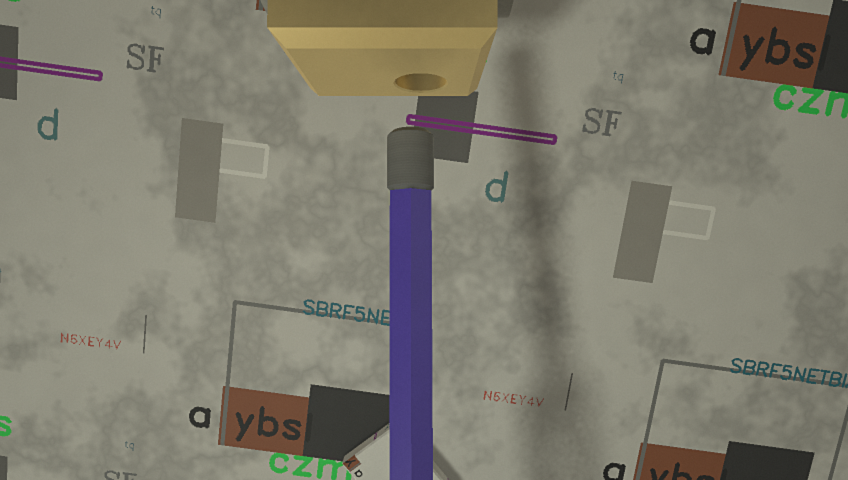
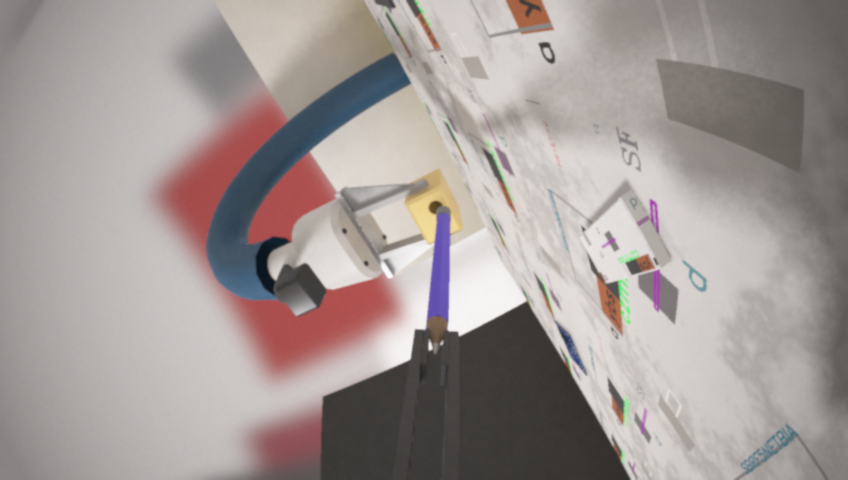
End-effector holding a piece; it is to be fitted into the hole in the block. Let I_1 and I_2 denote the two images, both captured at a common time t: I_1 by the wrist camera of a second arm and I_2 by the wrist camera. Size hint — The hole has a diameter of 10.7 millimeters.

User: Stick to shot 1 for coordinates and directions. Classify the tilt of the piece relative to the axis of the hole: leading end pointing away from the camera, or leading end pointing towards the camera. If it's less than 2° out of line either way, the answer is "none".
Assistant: away
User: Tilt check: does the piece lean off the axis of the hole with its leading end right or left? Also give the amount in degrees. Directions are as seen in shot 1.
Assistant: 0°
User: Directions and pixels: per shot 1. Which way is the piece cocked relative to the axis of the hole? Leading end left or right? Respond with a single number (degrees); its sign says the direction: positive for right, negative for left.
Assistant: 0
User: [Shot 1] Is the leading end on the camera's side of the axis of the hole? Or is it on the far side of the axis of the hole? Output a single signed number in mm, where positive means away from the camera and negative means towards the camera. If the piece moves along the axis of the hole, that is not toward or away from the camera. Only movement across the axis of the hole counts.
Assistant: 4.9
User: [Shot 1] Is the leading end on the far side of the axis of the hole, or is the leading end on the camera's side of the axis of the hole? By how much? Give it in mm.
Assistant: far side, 4.9 mm
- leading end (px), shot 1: (410, 132)
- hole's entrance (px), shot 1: (420, 83)
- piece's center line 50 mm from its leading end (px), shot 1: (410, 365)
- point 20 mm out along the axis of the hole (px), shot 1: (420, 179)
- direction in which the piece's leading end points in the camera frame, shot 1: [0.00, -1.00, 0.07]
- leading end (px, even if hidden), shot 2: (443, 212)
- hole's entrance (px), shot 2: (436, 207)
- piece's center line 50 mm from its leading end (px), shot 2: (441, 245)
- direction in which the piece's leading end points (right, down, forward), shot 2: [0.08, -0.46, 0.88]
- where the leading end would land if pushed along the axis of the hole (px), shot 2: (443, 207)
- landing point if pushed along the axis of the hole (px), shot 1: (410, 91)
